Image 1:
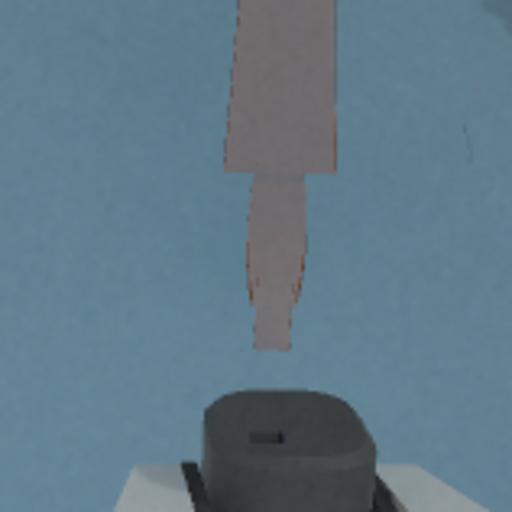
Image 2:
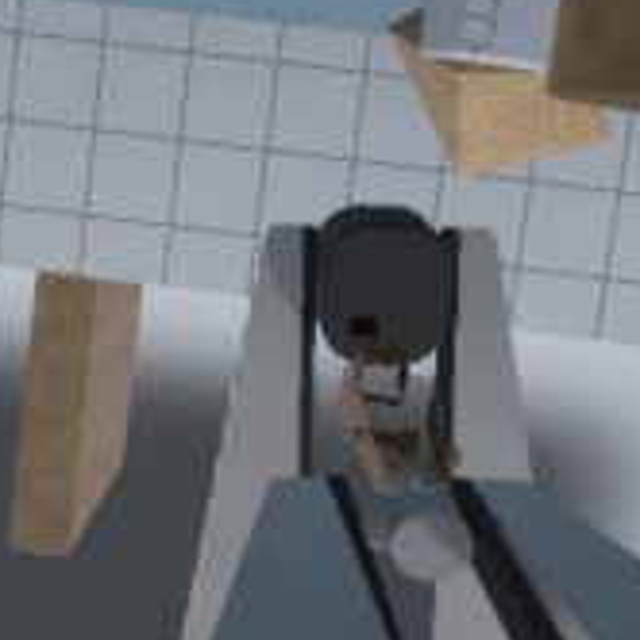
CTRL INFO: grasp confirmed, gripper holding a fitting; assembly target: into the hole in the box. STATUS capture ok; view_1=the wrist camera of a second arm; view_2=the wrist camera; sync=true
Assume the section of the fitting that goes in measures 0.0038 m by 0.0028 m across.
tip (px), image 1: [272, 346]
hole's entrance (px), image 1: [266, 437]
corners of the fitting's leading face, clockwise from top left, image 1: [254, 340], [289, 341], [289, 352], [254, 350]
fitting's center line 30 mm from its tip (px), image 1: [283, 62]
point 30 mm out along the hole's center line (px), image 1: [282, 168]
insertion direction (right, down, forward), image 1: [0.00, 0.93, 0.37]
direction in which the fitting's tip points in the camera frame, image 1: [0.03, 0.91, 0.42]
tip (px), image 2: [371, 345]
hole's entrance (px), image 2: [363, 326]
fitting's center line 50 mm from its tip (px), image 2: [413, 484]
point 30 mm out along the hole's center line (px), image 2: [390, 381]
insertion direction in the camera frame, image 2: [0.00, -0.23, 0.97]
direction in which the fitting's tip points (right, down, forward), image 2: [0.03, -0.28, 0.96]
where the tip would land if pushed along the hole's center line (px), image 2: [363, 327]
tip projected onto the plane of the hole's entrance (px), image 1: [266, 438]

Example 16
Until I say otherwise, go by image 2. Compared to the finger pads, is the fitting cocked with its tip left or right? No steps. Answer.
right

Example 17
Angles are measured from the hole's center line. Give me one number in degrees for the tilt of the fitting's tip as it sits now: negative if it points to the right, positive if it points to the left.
-2°

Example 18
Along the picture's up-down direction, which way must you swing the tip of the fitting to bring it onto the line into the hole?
Downward

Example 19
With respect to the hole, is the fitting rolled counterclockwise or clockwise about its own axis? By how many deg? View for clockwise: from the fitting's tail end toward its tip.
Hard to tell from this view: somewhere between 19 degrees clockwise and 17 degrees counterclockwise. I'd look again from closer, or from another side.

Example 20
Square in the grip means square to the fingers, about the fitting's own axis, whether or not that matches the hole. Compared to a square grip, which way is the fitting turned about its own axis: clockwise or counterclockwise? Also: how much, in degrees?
Hard to tell from this view: probably between 16 degrees clockwise and 20 degrees counterclockwise. I'd look again from closer, or from another side.
